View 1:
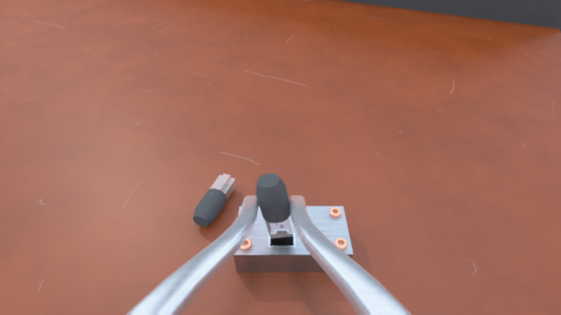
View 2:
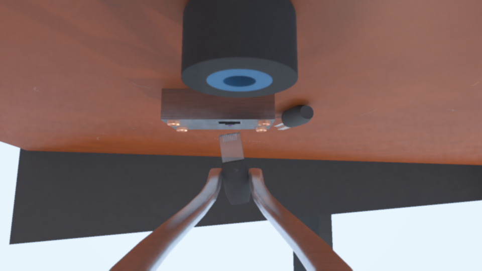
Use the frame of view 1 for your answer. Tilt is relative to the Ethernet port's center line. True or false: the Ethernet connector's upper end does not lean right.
true
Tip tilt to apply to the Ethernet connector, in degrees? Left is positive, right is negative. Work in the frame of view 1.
+9°
